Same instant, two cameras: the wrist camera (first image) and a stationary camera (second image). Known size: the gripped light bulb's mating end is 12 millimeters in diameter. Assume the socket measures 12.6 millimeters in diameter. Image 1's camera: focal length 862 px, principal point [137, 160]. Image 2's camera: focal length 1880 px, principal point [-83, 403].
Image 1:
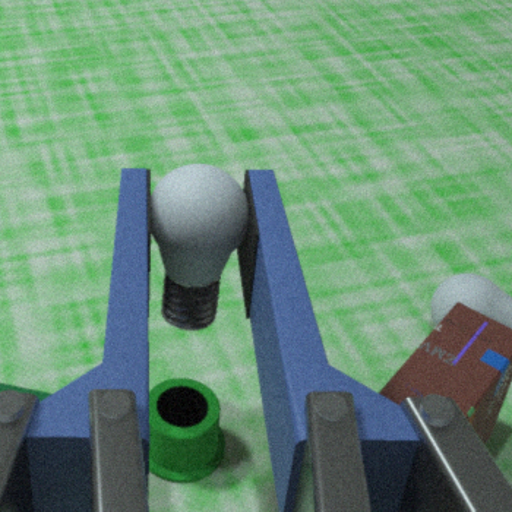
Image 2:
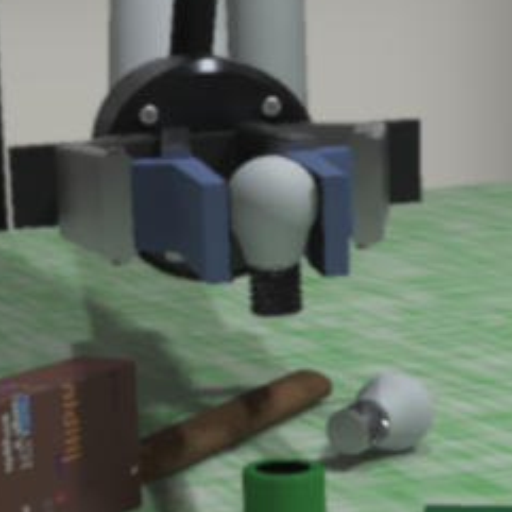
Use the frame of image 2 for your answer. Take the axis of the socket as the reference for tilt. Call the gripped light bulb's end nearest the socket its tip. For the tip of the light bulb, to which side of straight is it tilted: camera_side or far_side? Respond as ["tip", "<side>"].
["tip", "far_side"]
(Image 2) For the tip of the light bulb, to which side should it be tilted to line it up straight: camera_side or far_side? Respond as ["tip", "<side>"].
["tip", "camera_side"]
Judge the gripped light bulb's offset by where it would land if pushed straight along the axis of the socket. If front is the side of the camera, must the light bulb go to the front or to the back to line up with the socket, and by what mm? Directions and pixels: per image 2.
To the front, 4.5 mm.
